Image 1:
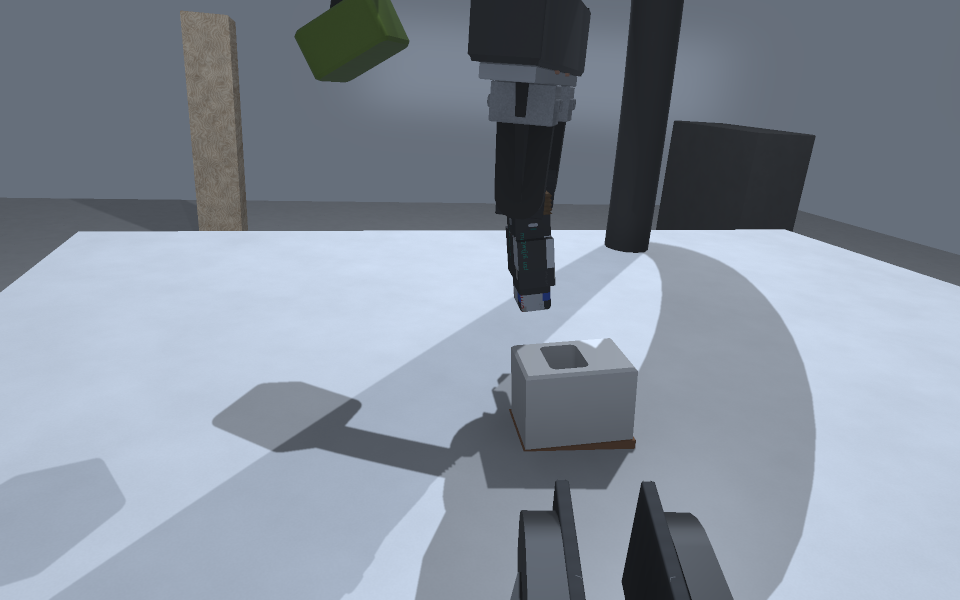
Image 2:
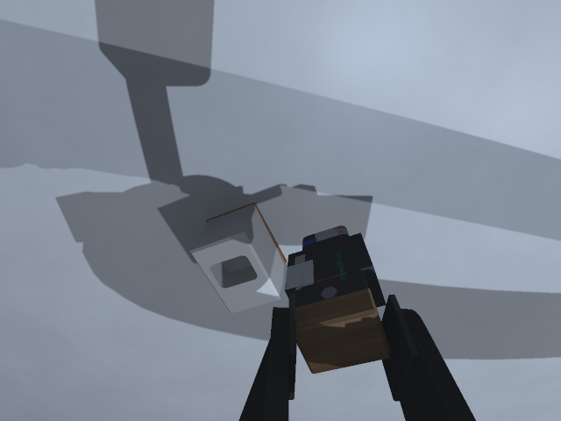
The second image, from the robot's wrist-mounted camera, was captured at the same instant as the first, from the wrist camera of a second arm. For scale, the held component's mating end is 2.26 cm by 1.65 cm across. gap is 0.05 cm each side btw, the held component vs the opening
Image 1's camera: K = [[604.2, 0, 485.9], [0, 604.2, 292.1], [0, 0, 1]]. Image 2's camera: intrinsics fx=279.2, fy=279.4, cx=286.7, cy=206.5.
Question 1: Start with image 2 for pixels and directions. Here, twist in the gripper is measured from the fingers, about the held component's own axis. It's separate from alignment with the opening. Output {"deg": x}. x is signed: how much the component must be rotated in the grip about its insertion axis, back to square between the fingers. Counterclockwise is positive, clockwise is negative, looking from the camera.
{"deg": -22}

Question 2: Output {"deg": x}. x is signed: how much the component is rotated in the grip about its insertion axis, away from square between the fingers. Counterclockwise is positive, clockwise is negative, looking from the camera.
{"deg": 22}

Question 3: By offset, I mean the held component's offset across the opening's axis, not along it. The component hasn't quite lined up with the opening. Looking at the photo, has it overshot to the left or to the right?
It has overshot to the right.

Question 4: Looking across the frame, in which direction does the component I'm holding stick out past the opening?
To the right.

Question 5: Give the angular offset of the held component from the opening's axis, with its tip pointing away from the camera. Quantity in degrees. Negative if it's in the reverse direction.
3
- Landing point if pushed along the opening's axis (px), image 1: (532, 311)
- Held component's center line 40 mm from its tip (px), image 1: (528, 231)
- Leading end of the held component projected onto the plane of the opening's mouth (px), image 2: (327, 238)
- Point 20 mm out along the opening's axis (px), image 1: (564, 315)
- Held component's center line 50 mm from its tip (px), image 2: (338, 319)
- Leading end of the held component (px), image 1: (532, 303)

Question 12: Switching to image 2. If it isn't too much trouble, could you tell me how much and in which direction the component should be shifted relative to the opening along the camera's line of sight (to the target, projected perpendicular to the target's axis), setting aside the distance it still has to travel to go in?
28.7 mm away from the camera

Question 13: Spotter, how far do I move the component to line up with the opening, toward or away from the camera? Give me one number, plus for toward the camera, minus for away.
-28.7 mm
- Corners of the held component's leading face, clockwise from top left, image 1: (514, 298), (541, 294), (551, 308), (521, 312)
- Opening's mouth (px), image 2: (233, 272)

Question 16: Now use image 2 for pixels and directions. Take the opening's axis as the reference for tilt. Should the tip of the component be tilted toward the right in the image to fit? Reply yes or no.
no
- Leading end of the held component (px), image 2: (328, 244)
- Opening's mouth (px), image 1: (563, 356)

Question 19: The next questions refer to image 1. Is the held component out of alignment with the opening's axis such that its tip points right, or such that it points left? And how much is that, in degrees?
Right, 3°

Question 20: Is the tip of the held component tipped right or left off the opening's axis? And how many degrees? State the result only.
Right, 3°

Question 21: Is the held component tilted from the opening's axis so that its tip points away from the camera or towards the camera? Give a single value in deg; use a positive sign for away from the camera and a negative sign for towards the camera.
1
